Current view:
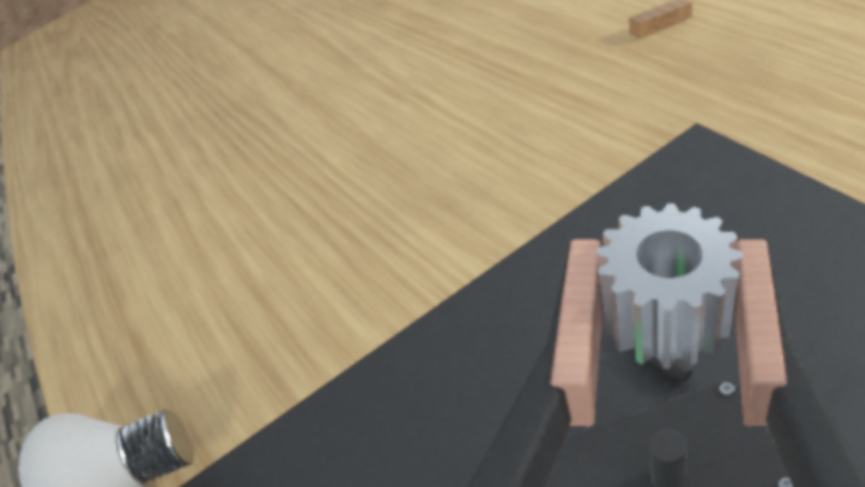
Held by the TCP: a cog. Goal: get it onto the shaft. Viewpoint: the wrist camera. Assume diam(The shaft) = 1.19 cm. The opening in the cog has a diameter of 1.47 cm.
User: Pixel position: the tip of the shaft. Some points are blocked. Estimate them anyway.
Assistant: [668, 444]

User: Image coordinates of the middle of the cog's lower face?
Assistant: [668, 313]

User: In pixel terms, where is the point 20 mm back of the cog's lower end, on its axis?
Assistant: [669, 257]

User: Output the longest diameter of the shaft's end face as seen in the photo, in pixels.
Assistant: 38 px

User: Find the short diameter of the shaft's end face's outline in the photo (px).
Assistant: 33 px

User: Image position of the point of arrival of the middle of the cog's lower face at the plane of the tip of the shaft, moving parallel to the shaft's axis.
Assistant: [668, 435]

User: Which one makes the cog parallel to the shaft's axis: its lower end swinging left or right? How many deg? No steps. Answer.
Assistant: Right, 1 degree

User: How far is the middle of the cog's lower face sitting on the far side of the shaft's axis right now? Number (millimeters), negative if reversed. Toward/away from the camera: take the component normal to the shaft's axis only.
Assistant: 3

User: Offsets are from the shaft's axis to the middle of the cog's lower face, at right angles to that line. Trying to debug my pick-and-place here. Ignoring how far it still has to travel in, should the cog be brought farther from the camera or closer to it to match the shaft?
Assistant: Closer
